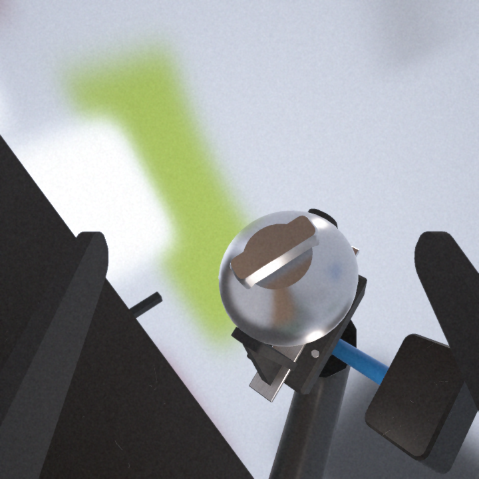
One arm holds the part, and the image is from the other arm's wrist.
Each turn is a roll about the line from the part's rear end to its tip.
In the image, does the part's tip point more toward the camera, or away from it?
toward
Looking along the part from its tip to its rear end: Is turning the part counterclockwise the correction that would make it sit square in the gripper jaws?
yes
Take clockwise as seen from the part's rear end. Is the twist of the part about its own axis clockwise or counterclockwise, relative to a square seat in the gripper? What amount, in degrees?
counterclockwise, 27°
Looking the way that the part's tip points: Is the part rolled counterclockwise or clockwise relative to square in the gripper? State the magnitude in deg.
counterclockwise, 27°
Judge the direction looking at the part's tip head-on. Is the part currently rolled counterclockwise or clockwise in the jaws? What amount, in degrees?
clockwise, 27°
